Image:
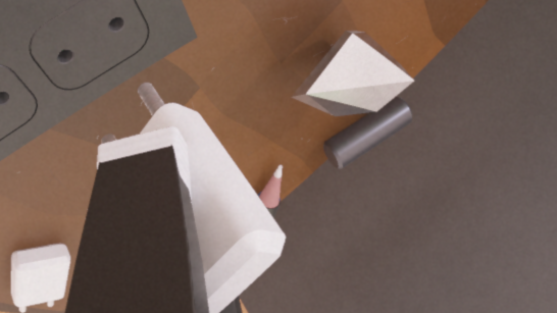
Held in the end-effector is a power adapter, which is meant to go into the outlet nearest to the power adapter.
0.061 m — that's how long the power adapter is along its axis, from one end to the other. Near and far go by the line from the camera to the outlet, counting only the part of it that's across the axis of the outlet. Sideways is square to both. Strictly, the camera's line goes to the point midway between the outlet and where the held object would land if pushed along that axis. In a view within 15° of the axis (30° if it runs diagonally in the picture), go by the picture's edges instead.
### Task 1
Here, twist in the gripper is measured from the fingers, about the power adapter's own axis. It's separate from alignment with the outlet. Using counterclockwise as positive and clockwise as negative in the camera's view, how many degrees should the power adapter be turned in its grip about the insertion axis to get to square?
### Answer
-29°
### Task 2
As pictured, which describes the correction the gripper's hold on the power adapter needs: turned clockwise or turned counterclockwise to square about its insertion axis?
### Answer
It needs to be turned clockwise.
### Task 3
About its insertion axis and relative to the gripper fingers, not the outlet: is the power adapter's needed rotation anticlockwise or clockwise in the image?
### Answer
clockwise
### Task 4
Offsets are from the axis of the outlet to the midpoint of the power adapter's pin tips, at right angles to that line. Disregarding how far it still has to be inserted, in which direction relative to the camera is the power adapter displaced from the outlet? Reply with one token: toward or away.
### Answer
away
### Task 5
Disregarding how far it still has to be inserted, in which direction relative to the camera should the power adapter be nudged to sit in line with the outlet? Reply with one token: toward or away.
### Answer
toward
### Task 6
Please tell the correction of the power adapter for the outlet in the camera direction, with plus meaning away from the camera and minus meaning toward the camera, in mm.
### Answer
-6.4 mm
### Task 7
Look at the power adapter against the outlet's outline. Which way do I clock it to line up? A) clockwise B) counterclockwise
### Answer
A
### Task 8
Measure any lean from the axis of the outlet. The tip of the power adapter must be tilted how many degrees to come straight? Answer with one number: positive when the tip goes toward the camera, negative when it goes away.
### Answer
+3°
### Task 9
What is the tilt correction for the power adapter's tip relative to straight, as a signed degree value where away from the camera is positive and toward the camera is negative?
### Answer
-3°
